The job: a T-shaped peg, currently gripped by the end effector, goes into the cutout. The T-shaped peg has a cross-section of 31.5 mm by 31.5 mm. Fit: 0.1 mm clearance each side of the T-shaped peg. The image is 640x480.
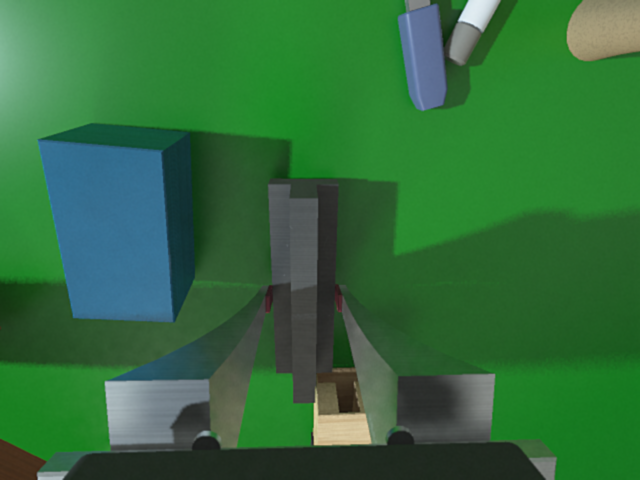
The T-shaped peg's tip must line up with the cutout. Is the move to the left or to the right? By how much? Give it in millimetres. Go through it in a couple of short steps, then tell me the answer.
Tip at (304, 380), cutout at (346, 389)
Gap along the axis ≈ 11.0 mm
Pushed straight in, it lands at (304, 395)
Its miss has a component of 41.6 px to the left
Scale that way ≈ 1.77 px/mm
Offset = 41.6 / 1.77 = 23.5 mm
Final answer: 23.5 mm right
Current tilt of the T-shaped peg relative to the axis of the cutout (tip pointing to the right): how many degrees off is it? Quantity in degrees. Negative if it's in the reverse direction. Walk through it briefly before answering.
Tip at (304, 380)
50 mm back along its center line: (304, 302)
If it were straight, that would be at (304, 304)
The difference has a component of 0.6 px to the left
At about 2.03 px/mm, that's 0.6 / 2.03 = 0.3 mm
Its rear end leans asin(0.3 / 50) = 0° that way
Final answer: 0
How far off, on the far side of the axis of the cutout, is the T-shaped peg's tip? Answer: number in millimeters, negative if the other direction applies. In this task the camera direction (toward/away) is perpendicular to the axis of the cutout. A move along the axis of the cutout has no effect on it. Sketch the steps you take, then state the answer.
Tip at (304, 380), cutout at (346, 389)
Gap along the axis ≈ 11.0 mm
Pushed straight in, it lands at (304, 395)
Its miss has a component of 7.7 px nearer to the camera
Scale that way ≈ 1.4 px/mm
Offset = 7.7 / 1.4 = 5.5 mm
Final answer: -5.5
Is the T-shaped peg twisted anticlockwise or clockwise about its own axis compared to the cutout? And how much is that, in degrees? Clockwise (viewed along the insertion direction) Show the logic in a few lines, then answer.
Across its tip, its midline runs from (275, 381) to (333, 379)
Matched to the cutout, that would run from (275, 381) to (332, 379)
So it's rolled about 1° clockwise
Final answer: 1 degree clockwise
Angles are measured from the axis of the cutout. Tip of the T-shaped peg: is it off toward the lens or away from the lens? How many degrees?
Toward the lens, 2°
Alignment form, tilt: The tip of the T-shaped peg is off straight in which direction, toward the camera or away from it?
The tip is off straight by 2° toward the camera.
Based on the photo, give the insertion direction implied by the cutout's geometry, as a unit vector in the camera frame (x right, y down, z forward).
[-0.02, 0.91, 0.42]
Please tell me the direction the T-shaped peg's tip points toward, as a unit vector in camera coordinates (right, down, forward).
[-0.01, 0.92, 0.40]
